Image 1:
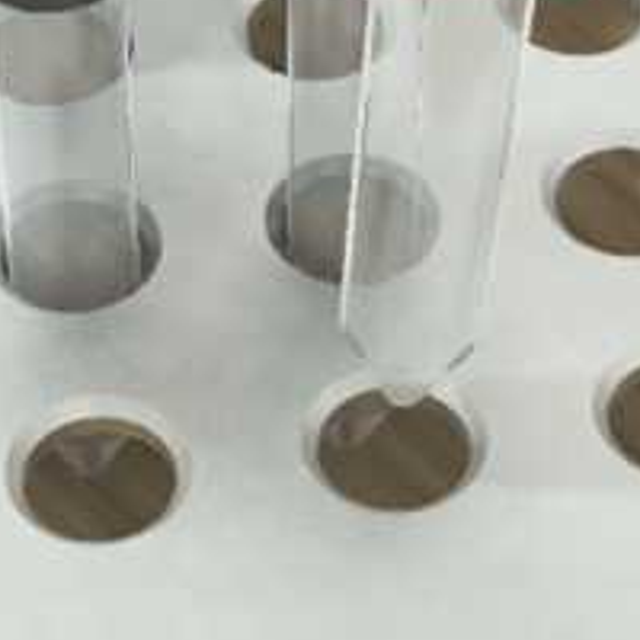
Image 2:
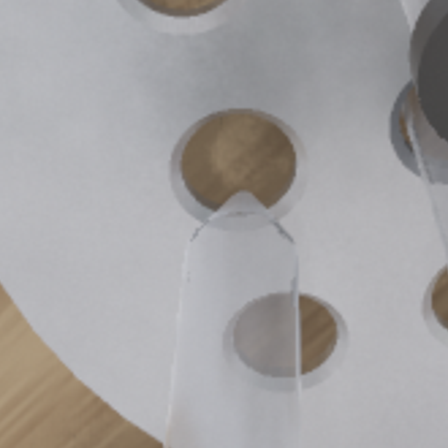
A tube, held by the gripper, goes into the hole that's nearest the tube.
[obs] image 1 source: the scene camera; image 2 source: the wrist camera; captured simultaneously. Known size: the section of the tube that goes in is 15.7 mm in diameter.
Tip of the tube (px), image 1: (402, 392)
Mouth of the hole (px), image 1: (394, 438)
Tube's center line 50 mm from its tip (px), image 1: (438, 105)
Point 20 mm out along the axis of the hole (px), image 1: (398, 326)
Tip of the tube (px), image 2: (243, 202)
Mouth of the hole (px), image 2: (239, 172)
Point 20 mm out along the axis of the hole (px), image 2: (243, 243)
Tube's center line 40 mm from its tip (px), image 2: (235, 385)
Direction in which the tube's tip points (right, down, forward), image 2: [0.04, -0.63, 0.77]
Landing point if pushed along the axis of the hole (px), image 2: (242, 176)
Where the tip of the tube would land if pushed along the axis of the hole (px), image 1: (400, 435)
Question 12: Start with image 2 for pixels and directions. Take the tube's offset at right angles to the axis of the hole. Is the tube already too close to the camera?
No
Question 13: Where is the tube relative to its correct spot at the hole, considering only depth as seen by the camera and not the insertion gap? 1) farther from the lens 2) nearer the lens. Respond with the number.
1
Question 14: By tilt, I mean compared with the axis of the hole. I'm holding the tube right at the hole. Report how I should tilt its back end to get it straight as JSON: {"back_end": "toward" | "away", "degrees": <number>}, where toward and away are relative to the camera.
{"back_end": "toward", "degrees": 3}
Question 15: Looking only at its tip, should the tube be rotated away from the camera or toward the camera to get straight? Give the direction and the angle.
Away from the camera, 3°
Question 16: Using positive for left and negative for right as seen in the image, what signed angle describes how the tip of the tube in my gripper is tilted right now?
-3°
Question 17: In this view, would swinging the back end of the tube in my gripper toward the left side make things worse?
Yes
